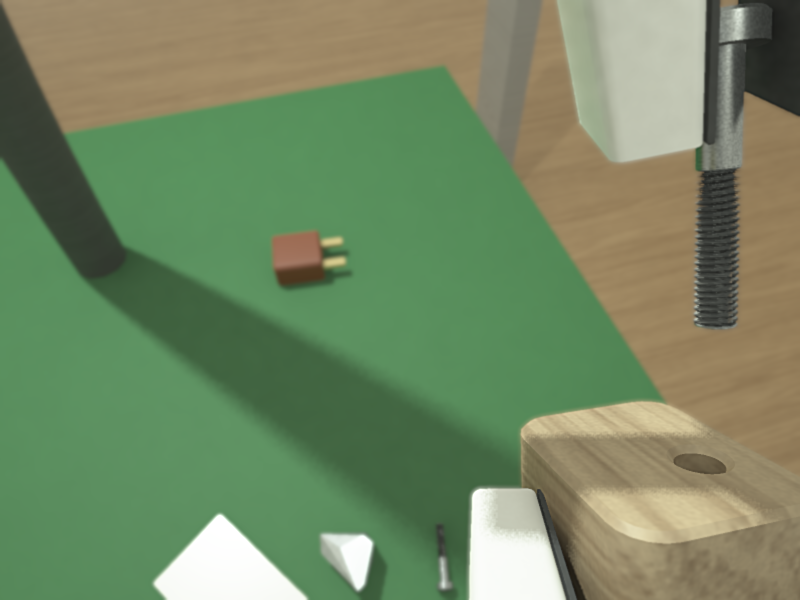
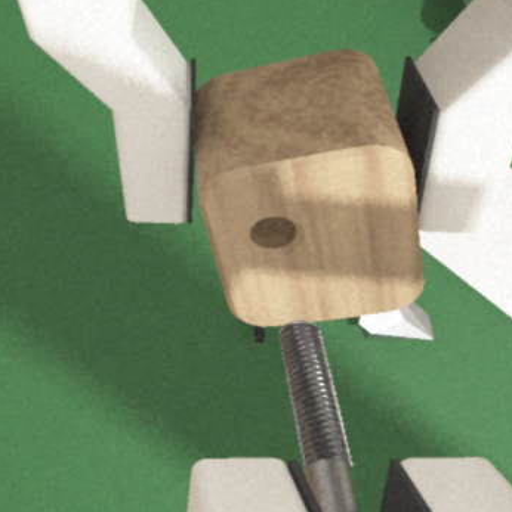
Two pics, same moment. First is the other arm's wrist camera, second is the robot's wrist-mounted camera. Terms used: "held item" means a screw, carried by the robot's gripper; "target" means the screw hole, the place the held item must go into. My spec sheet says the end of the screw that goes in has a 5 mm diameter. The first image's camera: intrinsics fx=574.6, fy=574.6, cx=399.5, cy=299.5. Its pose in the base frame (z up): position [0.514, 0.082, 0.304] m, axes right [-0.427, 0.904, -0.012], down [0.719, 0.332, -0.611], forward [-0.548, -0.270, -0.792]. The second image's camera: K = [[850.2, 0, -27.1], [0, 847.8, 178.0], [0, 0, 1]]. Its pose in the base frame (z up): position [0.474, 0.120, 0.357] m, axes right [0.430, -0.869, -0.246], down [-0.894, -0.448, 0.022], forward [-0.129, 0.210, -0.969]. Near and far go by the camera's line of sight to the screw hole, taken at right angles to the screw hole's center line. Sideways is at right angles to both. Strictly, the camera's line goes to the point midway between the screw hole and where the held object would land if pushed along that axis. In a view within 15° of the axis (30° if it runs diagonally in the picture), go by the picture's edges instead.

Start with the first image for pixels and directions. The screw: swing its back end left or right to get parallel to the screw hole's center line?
right
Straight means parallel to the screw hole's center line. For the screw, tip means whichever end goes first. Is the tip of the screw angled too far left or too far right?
Too far right
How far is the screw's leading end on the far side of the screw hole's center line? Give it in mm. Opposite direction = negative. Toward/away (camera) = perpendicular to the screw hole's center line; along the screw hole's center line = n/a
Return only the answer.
-3.0
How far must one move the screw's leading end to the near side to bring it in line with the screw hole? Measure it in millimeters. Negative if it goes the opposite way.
-3.0
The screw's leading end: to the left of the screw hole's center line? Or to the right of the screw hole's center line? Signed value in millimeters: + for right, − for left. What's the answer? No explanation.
0.8
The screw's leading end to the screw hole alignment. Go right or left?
left
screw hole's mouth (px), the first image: (699, 458)
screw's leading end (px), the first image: (715, 324)
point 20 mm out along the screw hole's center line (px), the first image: (708, 315)
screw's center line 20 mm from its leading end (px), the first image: (718, 157)
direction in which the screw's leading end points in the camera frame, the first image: [0.10, 0.97, 0.21]
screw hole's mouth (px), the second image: (273, 237)
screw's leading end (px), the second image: (299, 331)
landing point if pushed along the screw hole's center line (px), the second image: (280, 222)
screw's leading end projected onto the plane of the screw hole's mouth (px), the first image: (706, 470)
